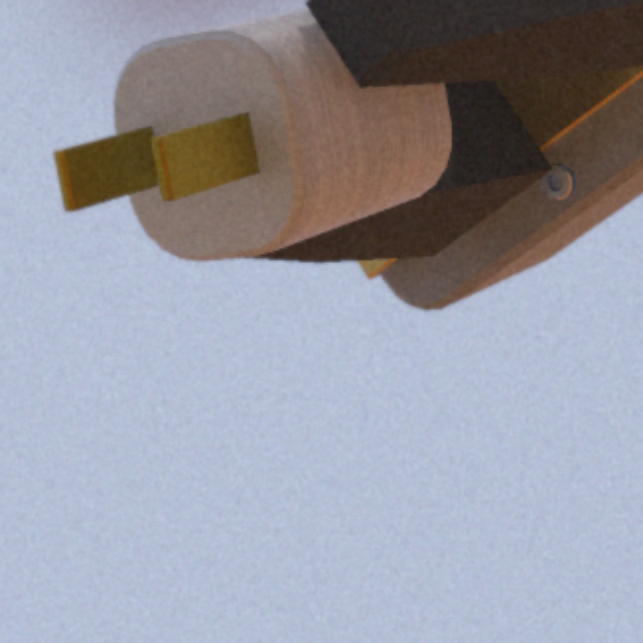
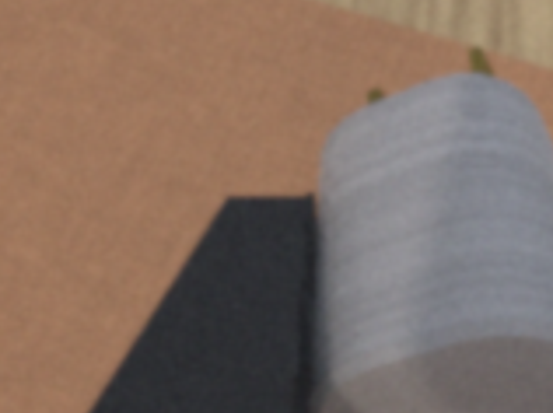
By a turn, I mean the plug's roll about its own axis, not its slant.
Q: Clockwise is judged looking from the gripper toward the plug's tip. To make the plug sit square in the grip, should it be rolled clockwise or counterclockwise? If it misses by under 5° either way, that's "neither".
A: Clockwise
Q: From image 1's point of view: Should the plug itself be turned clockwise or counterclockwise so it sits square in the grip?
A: Counterclockwise
